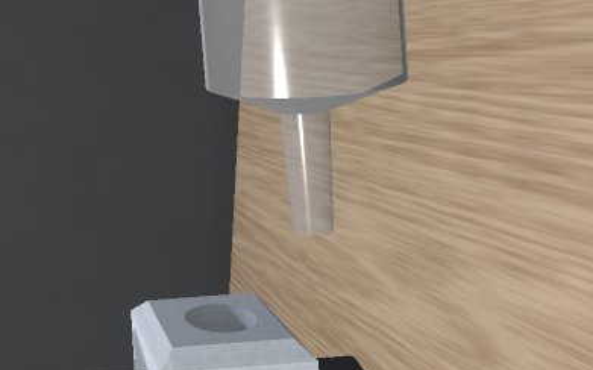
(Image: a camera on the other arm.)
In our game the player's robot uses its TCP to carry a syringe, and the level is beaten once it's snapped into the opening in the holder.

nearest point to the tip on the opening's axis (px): (215, 226)

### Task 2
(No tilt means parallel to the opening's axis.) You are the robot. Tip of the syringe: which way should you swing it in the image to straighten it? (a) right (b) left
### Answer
b

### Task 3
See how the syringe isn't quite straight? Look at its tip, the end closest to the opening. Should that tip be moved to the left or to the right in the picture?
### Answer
Left

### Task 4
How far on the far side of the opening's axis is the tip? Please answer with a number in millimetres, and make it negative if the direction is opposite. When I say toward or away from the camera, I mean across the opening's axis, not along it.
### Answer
-0.2
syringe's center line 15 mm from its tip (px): (303, 89)
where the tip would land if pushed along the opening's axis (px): (317, 324)
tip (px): (313, 229)
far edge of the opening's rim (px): (221, 303)
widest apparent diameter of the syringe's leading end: 39 px
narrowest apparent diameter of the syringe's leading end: 12 px
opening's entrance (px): (220, 317)

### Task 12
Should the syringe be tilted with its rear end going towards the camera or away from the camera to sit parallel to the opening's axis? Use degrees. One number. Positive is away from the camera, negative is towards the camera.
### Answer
2
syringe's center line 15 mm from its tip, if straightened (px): (307, 88)
